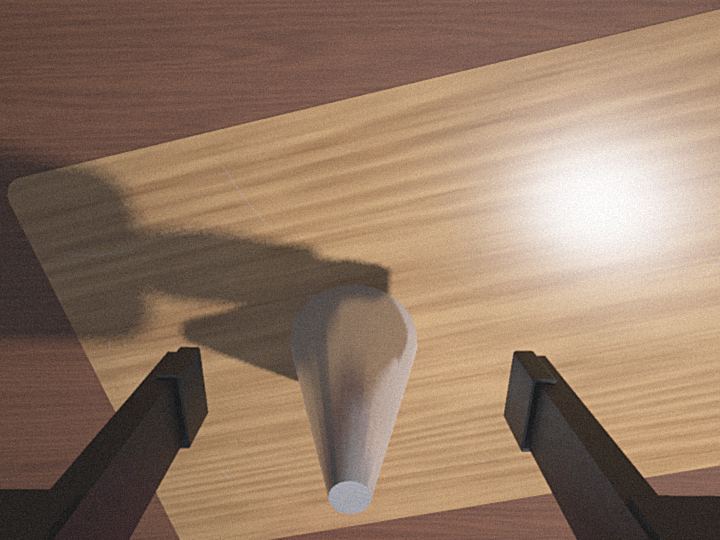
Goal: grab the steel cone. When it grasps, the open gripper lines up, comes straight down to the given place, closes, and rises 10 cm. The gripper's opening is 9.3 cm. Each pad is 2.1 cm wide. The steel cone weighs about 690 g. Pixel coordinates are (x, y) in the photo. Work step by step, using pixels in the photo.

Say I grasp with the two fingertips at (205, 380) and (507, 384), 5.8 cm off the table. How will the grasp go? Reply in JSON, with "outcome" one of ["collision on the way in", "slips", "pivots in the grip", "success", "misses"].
Way in: clear.
The fingers overlap it by 1.4 cm from their tips.
They meet a corner or a slope.
That's too steep for friction to hold.
Answer: {"outcome": "slips"}
